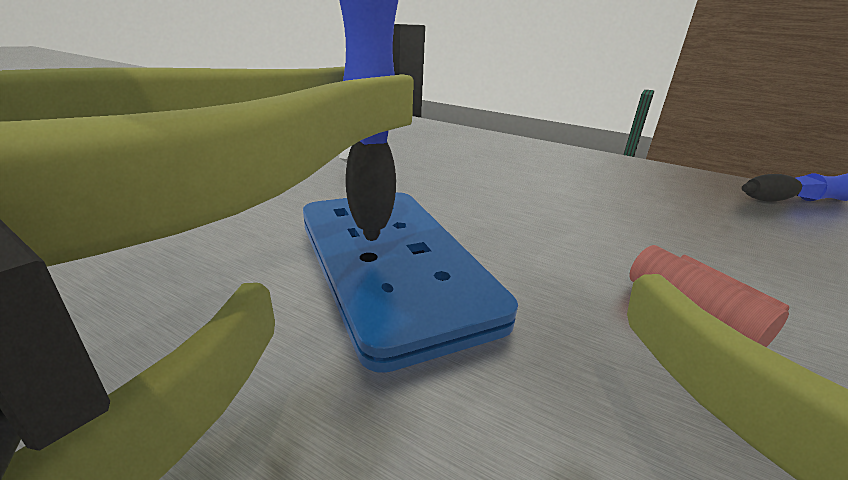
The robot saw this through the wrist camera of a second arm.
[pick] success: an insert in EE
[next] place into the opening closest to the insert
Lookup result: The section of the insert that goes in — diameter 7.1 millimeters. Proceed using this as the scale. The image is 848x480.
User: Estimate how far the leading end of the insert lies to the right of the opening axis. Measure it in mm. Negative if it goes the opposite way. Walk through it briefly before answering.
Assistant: Tip at [371, 238], opening at [368, 257]
Gap along the axis ≈ 8.2 mm
Pushed straight in, it lands at [372, 255]
Its miss has a component of 3.5 px to the right
Scale that way ≈ 2.38 px/mm
Offset = 3.5 / 2.38 = 1.5 mm
=> 1.5
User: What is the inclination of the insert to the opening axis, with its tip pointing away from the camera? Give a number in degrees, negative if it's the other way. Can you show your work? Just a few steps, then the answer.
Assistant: Tip at [371, 238]
50 mm back along its center line: [370, 114]
If it were straight, that would be at [370, 115]
The difference has a component of 0.5 px further from the camera
At about 0.61 px/mm, that's 0.5 / 0.61 = 0.8 mm
Its tail end leans asin(0.8 / 50) = 1° that way, so its tip points nearer to the camera
=> -1
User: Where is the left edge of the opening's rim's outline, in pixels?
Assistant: [359, 257]
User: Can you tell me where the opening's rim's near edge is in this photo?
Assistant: [368, 262]
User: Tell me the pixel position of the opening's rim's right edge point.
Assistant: [377, 256]
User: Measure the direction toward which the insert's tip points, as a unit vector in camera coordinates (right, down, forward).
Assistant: [-0.06, 0.88, 0.47]
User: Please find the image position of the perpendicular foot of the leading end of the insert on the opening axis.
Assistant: [368, 240]
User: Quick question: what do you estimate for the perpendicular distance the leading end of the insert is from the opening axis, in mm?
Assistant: 2.2 mm
